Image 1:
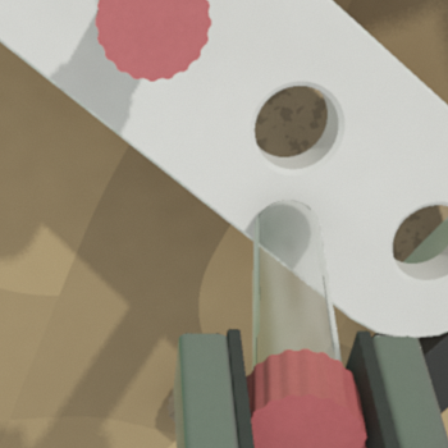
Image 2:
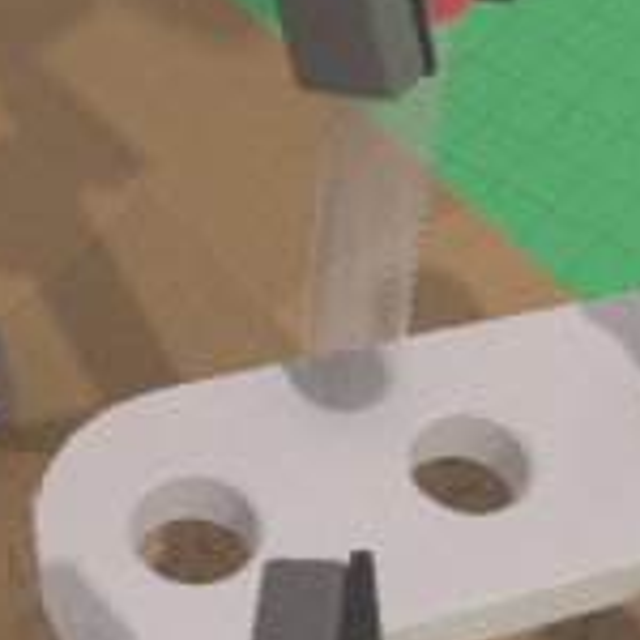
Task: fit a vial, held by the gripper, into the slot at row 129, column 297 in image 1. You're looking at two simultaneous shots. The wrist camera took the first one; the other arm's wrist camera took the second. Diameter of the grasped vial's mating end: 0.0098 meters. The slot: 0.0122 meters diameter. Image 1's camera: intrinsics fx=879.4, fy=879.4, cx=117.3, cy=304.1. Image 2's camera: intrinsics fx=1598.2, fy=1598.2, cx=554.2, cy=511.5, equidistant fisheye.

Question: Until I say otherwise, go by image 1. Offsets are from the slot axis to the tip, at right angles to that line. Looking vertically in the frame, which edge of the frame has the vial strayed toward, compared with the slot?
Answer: The bottom edge
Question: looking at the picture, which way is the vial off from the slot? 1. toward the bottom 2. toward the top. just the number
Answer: 1
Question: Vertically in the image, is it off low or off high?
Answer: Low
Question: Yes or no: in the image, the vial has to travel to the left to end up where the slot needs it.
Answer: No
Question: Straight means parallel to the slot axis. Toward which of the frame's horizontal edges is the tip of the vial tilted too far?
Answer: Toward the top edge
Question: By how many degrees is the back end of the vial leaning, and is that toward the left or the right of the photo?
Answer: 8°, toward the left.
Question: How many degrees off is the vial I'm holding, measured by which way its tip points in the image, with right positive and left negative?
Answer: 8°
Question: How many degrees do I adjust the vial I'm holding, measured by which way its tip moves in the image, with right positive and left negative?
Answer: -8°
